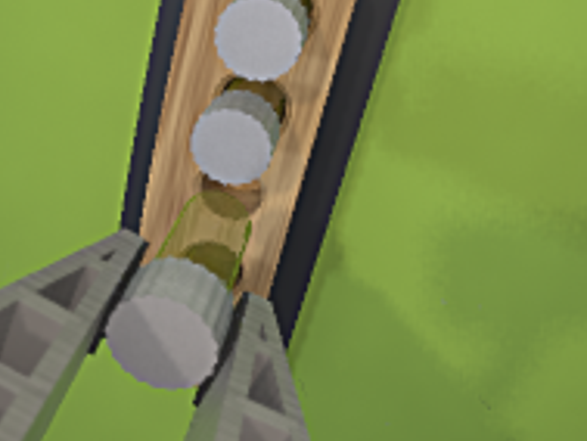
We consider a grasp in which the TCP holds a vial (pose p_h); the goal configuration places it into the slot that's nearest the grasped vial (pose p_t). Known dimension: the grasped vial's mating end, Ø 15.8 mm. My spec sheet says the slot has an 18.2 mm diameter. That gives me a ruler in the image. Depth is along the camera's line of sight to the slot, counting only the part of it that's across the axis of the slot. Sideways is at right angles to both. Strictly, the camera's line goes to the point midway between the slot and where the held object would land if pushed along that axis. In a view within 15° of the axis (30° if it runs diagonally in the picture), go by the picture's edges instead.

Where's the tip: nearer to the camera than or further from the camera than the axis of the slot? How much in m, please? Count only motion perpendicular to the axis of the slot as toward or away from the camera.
nearer, 0.0187 m

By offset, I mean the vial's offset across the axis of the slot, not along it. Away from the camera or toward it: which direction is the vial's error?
Toward the camera.

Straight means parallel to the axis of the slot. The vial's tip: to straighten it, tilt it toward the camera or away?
Toward, by 3°.

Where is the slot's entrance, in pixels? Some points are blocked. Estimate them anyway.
(229, 195)

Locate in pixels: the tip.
(216, 221)

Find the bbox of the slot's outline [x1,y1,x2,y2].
[198, 165, 261, 223]

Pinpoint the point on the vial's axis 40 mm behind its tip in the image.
(169, 325)

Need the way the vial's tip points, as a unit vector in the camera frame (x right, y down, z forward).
[0.07, -0.32, 0.94]

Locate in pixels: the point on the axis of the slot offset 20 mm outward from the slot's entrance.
(213, 231)

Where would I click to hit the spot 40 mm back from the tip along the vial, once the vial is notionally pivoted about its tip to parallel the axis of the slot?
(166, 334)

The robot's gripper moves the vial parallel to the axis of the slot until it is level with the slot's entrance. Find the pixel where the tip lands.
(253, 140)
